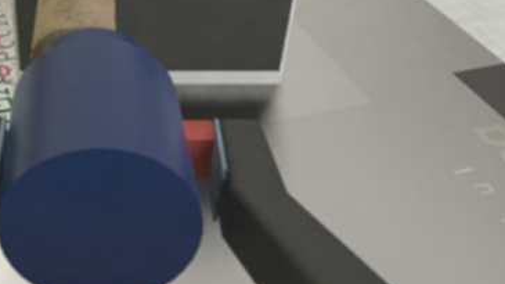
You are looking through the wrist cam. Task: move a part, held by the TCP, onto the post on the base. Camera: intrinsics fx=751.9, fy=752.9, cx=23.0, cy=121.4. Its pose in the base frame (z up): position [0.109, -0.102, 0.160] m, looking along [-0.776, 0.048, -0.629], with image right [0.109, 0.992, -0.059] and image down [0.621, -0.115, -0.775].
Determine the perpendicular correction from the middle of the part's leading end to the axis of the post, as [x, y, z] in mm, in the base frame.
[-1.0, -5.2, -0.4]
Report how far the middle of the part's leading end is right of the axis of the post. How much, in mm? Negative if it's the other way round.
5.2
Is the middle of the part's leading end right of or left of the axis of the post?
Right
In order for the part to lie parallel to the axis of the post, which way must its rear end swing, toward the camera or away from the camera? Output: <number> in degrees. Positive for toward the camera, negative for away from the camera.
-5
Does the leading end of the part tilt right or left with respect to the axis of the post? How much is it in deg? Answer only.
2° left
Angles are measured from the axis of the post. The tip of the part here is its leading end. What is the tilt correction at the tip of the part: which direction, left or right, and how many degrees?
Right, 2°
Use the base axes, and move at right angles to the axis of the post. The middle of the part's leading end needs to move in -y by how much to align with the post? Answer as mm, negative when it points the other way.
5.2
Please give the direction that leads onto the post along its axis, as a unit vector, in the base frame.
[-0.98, 0.19, 0.00]
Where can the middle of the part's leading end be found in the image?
(93,79)
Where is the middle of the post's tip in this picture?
(72,64)
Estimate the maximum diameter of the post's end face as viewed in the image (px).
86
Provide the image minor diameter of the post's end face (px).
70
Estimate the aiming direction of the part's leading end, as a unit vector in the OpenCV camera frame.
[0.06, -0.56, 0.83]
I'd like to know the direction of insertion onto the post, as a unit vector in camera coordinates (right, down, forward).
[0.08, -0.63, 0.77]
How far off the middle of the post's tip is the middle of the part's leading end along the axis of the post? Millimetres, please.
7.2 mm
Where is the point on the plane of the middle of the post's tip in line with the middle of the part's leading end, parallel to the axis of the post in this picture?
(93,63)
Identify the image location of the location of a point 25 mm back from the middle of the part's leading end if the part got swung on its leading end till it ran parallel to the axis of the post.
(91,146)
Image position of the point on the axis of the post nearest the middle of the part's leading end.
(71,80)
